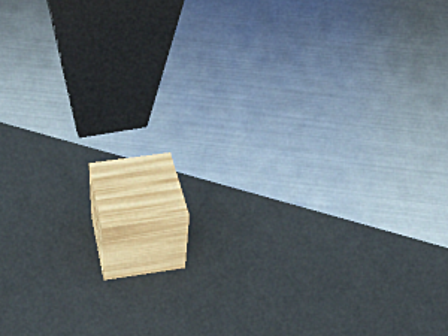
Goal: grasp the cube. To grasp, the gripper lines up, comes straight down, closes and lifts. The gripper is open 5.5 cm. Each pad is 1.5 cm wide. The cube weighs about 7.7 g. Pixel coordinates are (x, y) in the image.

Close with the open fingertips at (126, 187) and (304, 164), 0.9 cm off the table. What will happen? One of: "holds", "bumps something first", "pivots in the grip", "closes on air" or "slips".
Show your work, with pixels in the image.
Way in: a finger hits the cube at (126, 159).
Answer: bumps something first
